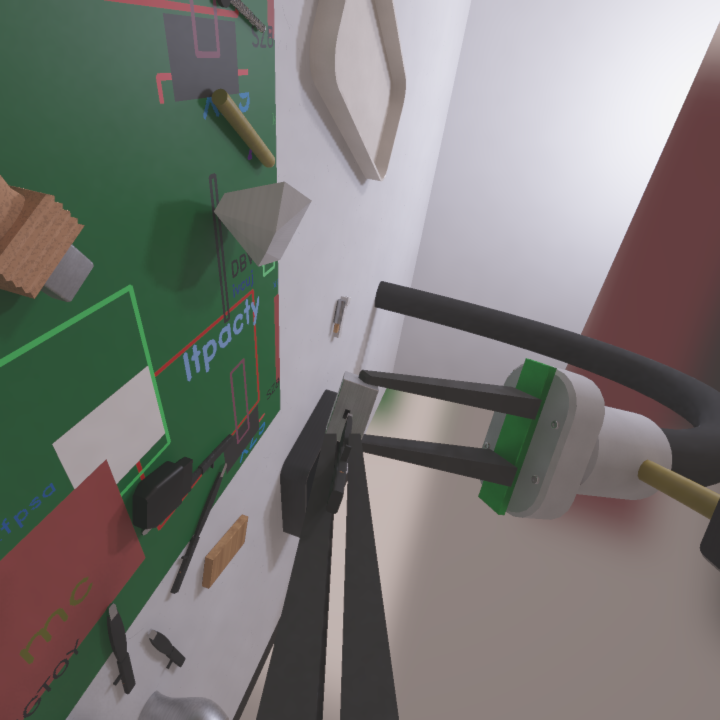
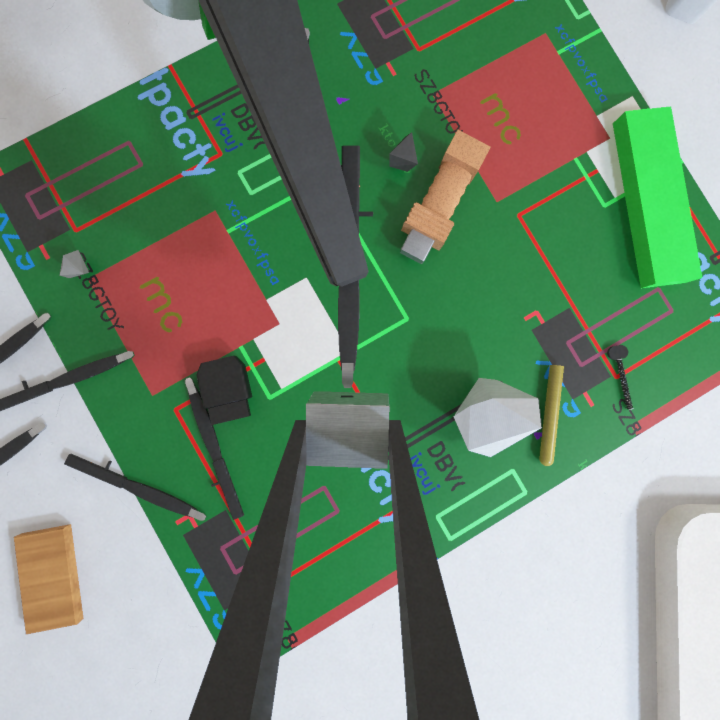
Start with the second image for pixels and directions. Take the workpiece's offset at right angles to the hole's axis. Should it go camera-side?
No.
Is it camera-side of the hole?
Yes.
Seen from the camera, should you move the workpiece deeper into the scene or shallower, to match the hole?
Deeper
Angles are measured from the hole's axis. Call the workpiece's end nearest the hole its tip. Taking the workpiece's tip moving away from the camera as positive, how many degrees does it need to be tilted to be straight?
2°
